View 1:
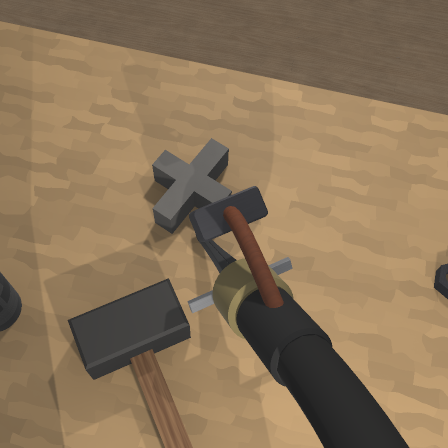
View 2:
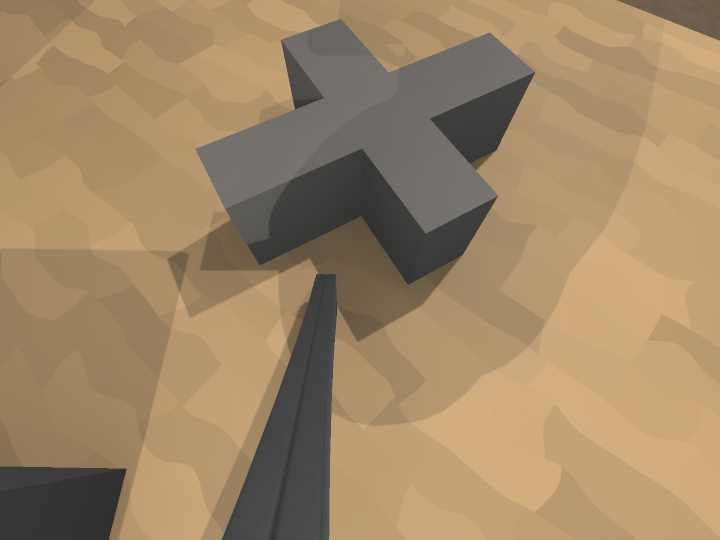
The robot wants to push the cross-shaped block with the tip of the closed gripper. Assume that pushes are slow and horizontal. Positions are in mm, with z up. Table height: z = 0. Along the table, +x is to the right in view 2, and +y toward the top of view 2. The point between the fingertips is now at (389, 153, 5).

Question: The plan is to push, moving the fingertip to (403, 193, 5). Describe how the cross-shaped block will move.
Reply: It slides along with almost no turn.

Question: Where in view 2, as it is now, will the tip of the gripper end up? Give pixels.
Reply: (369, 187)

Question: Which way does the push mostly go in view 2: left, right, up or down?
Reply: up
